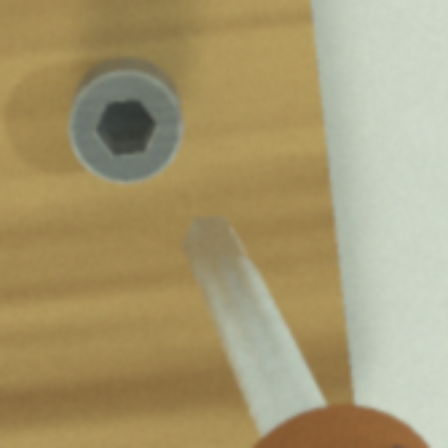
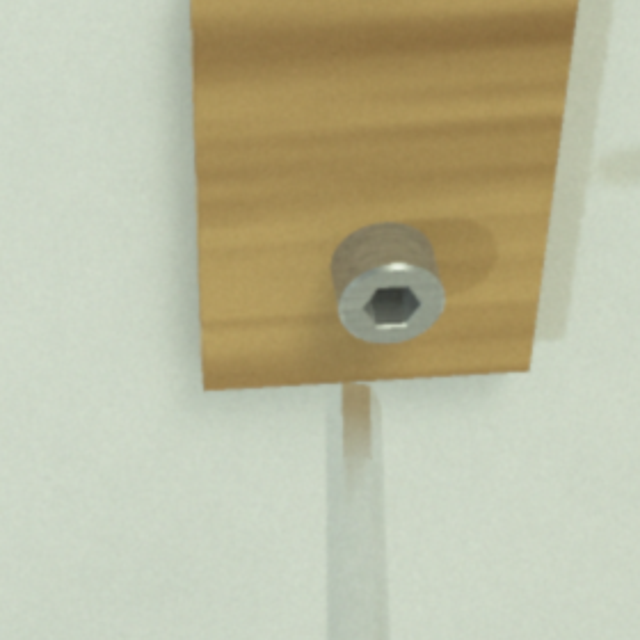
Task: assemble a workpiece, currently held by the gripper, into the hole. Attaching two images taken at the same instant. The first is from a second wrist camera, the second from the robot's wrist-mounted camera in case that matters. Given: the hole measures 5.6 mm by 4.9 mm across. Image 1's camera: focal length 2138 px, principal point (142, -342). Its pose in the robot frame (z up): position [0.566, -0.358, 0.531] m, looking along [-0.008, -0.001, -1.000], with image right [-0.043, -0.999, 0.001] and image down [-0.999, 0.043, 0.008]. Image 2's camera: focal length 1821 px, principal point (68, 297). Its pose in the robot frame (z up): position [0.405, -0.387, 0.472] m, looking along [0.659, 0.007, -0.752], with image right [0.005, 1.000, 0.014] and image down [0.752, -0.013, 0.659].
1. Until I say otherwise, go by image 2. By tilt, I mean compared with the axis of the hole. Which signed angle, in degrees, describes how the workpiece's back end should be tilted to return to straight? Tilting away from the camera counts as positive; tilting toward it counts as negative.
+6°

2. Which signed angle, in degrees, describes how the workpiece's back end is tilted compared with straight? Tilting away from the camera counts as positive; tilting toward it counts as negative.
-6°

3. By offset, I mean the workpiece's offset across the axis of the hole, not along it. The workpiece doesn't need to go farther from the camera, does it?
Yes, it does.

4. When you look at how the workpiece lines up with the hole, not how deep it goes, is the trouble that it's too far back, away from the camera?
No
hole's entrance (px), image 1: (125, 128)
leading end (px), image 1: (209, 240)
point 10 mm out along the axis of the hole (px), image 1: (125, 155)
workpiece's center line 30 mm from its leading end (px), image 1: (281, 395)
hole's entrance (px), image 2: (392, 307)
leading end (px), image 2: (353, 400)
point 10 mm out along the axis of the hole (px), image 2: (408, 379)
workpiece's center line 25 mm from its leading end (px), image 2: (357, 610)
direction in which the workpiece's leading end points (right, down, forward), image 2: [0.11, -0.60, 0.80]
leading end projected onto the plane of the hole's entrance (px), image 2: (328, 266)
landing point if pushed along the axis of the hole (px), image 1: (203, 183)

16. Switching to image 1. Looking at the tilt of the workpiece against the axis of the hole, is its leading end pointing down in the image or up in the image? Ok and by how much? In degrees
up, 4°
